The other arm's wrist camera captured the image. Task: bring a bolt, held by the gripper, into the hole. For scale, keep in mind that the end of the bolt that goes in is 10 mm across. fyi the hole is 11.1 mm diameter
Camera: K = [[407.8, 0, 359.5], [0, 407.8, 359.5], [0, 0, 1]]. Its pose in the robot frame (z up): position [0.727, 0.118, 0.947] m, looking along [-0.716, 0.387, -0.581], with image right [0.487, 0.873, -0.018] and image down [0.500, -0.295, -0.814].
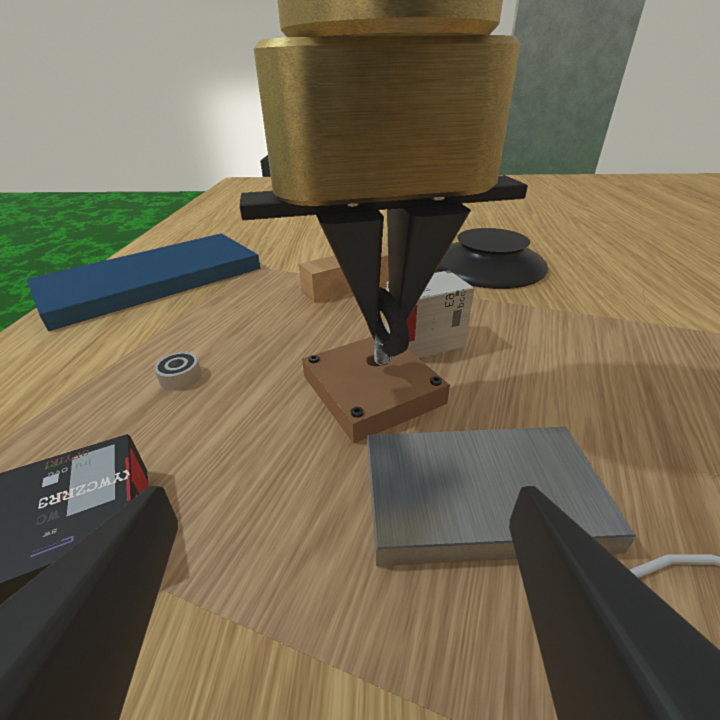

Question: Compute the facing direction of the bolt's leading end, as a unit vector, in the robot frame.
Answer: [-0.24, 0.12, -0.96]
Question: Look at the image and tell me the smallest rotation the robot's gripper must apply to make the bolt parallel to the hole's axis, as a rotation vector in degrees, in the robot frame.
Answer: [-7, -14, 0]
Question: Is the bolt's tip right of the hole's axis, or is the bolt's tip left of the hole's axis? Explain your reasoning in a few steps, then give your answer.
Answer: Leading end at (382, 359), hole at (375, 360)
Gap along the axis ≈ 7.5 mm
Pushed straight in, it lands at (382, 369)
Its miss has a component of 7.0 px right
Scale that way ≈ 1.7 px/mm
Offset = 7.0 / 1.7 = 4.1 mm
Final answer: Right
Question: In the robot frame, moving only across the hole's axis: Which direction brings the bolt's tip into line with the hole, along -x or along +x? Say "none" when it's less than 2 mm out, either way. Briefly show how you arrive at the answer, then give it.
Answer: Move right ≈ -4.1 mm, along [0.53, 0.85, 0.00]
Move farther from the camera ≈ 9.3 mm, along [-0.85, 0.53, 0.00]
x: -4.1 × 0.53 + 9.3 × -0.85 = -10.1 mm
Final answer: -x
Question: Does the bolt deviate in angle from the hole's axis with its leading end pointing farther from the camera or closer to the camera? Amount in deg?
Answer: Farther, 16°
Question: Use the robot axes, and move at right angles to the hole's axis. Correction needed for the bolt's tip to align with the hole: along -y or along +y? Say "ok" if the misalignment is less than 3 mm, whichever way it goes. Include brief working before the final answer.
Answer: Move right ≈ -4.1 mm, along [0.53, 0.85, 0.00]
Move farther from the camera ≈ 9.3 mm, along [-0.85, 0.53, 0.00]
y: -4.1 × 0.85 + 9.3 × 0.53 = 1.4 mm
Final answer: ok
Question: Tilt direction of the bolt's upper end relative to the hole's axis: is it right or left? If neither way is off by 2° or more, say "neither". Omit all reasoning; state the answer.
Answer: neither
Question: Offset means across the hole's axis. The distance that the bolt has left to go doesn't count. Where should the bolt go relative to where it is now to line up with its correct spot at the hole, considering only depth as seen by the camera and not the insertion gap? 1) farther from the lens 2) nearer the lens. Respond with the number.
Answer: 1
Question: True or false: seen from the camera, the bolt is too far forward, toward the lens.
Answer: True
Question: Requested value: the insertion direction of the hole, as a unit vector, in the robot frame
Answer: [0.00, 0.00, -1.00]
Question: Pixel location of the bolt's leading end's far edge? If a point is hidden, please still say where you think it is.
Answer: (382, 352)
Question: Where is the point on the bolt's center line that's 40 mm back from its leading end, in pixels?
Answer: (385, 307)
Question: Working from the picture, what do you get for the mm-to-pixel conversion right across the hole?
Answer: 1.7
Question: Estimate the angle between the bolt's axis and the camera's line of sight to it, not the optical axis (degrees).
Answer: 39°
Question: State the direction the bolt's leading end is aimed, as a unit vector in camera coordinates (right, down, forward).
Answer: [0.00, 0.63, 0.78]
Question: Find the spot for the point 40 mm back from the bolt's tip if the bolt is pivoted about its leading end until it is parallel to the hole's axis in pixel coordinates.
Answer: (383, 295)
